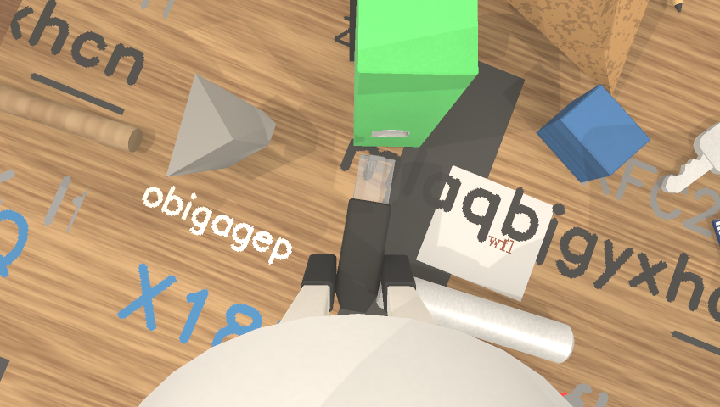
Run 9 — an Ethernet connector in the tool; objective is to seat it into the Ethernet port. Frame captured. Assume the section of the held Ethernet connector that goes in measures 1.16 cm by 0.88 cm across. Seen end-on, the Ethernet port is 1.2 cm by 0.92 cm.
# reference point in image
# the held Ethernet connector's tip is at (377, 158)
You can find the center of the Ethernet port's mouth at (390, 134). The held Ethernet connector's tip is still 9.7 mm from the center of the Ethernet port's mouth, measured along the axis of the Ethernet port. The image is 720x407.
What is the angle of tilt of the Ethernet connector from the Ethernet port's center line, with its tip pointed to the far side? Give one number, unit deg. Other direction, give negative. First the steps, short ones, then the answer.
Tip at (377, 158)
50 mm back along its center line: (353, 308)
If it were straight, that would be at (376, 310)
The difference has a component of 0.4 px to the near side
At about 0.51 px/mm, that's 0.4 / 0.51 = 0.8 mm
Its tail end leans asin(0.8 / 50) = 1° that way, so its tip points to the far side
So: 1

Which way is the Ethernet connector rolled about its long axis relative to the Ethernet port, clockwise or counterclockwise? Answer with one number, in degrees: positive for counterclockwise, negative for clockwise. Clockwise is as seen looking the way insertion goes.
1

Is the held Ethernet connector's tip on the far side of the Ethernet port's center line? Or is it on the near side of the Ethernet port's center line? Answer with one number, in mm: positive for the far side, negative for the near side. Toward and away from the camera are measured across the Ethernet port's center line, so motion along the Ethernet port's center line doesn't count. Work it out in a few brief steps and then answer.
Tip at (377, 158), Ethernet port at (390, 134)
Gap along the axis ≈ 9.7 mm
Pushed straight in, it lands at (377, 129)
Its miss has a component of 4.1 px to the near side
Scale that way ≈ 0.69 px/mm
Offset = 4.1 / 0.69 = 5.9 mm
So: -5.9
